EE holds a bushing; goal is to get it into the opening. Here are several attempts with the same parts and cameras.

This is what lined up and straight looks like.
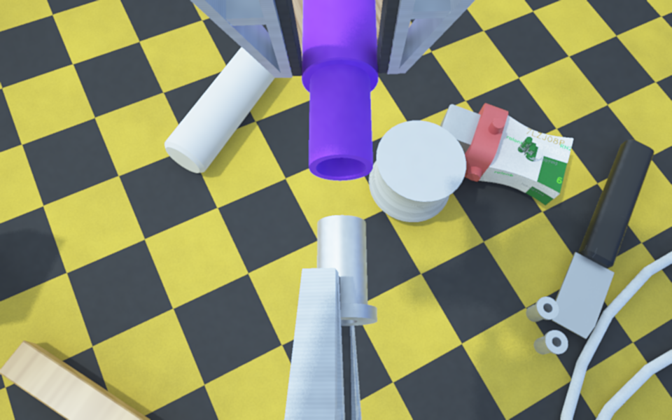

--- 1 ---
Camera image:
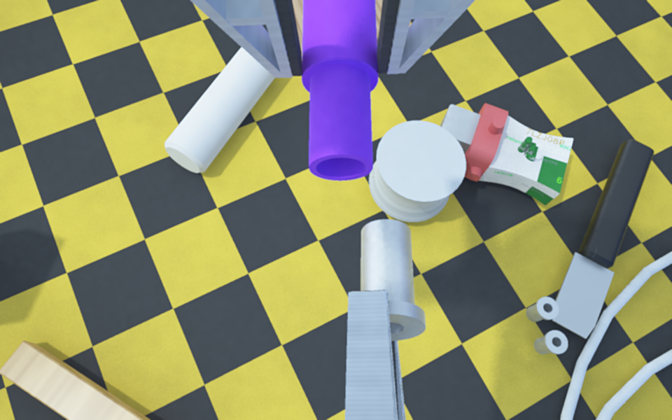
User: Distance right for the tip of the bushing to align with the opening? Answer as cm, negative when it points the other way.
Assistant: -0.72
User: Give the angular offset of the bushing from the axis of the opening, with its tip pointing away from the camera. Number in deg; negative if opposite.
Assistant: +14
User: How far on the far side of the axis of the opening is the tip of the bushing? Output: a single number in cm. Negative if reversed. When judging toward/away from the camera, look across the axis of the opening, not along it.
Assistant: -0.11
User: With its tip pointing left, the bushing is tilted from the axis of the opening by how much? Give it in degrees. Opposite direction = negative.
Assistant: -2
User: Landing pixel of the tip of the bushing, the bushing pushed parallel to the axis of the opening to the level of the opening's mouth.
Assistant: (383, 164)
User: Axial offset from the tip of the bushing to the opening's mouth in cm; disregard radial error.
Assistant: 1.21 cm

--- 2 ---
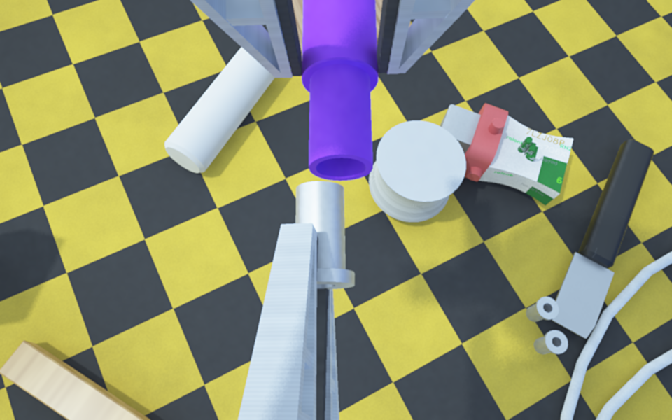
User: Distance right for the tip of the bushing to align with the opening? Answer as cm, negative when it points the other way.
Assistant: +0.36
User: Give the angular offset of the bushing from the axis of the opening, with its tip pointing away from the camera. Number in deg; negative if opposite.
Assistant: -5
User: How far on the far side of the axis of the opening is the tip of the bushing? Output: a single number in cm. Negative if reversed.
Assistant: -0.16
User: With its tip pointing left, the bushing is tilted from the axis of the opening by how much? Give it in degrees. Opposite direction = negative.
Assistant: 0
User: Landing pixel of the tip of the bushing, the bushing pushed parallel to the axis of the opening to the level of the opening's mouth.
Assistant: (320, 164)
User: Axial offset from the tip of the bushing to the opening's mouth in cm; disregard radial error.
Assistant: 0.44 cm
